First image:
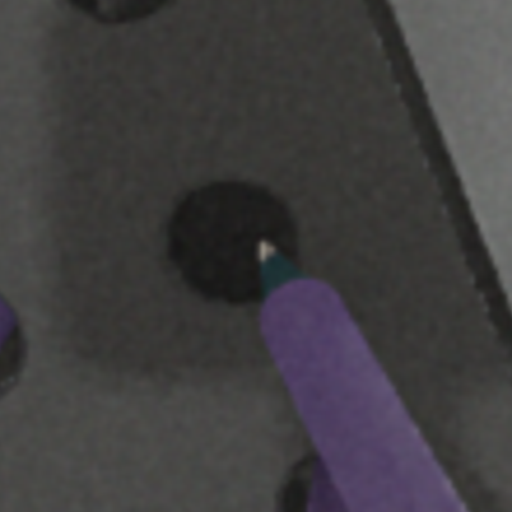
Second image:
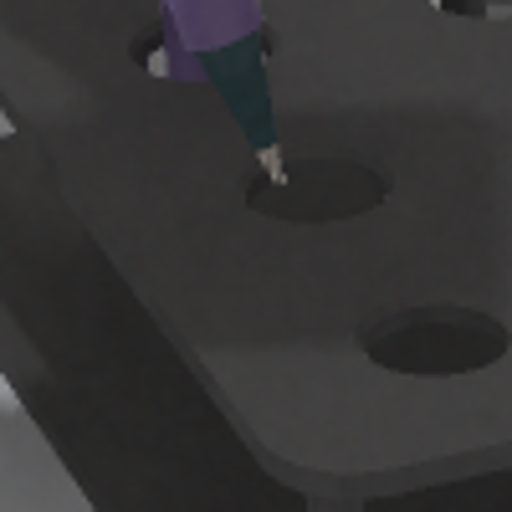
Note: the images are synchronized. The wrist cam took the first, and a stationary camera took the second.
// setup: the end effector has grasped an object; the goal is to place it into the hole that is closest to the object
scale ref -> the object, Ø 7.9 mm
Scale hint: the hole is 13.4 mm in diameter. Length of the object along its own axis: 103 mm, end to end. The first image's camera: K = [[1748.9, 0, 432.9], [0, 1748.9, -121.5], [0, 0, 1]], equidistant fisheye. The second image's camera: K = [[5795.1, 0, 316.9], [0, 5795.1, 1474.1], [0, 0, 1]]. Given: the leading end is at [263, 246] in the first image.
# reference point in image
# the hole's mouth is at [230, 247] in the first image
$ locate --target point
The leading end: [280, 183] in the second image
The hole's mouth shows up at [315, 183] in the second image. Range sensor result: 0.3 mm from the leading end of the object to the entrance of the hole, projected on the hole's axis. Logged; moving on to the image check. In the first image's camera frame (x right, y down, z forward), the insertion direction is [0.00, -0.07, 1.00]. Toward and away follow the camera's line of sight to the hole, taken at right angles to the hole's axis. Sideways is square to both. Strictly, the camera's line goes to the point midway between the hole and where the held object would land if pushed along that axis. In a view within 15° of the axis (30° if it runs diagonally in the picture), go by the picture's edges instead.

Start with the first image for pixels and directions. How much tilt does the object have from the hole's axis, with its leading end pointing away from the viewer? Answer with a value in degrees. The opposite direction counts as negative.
-3

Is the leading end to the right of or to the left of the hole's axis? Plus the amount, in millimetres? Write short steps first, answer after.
Leading end at [263, 246], hole at [230, 247]
Gap along the axis ≈ 0.3 mm
Pushed straight in, it lands at [264, 245]
Its miss has a component of 30.9 px to the right
Scale that way ≈ 10.03 px/mm
Offset = 30.9 / 10.03 = 3.1 mm
So: right, 3.1 mm

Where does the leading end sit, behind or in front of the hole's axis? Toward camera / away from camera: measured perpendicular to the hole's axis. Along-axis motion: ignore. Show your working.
The first image: leading end at [263, 246], hole at [230, 247]
The second image: leading end at [280, 183], hole at [315, 183]
Let g be the gap along the axis, d the offset away from the first image's camera, and s the offset to the right in the first image
s ≈ 3.1 mm
In the first image it looks -1.3 mm out along the axis: 0.3 g + 0.95 d - 0.03 s = -1.3
In the second image it looks 0.2 mm out along the axis: 0.88 g + 0.44 d + 0.18 s = 0.2
Solving: g = 0.3 mm, d = -1.4 mm
So: in front

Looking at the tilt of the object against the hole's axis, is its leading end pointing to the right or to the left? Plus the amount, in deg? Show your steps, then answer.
Leading end at [263, 246]
30 mm back along its center line: [343, 395]
If it were straight, that would be at [230, 344]
The difference has a component of 124.2 px to the right
At about 11.94 px/mm, that's 124.2 / 11.94 = 10.4 mm
Its tail end leans asin(10.4 / 30) = 20° that way, so its leading end points to the left
So: left, 20°

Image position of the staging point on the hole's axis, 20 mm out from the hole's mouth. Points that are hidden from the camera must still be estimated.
[205, 308]

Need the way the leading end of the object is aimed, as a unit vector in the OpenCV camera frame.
[-0.31, -0.23, 0.92]

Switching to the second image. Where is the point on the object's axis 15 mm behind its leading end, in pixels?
[225, 37]

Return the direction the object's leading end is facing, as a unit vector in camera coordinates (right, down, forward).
[0.34, 0.81, 0.48]

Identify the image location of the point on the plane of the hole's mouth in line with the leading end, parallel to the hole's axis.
[280, 186]
